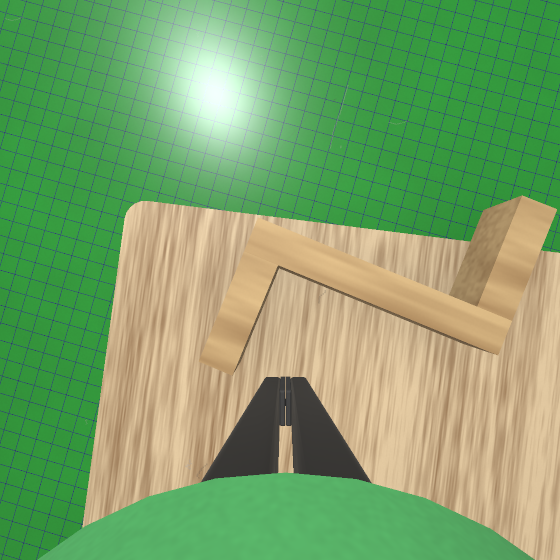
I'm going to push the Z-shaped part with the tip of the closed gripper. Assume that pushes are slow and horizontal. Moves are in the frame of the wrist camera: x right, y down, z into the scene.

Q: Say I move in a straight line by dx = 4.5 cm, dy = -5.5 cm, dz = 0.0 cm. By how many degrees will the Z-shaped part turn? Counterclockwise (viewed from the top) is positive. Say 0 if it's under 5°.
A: 0
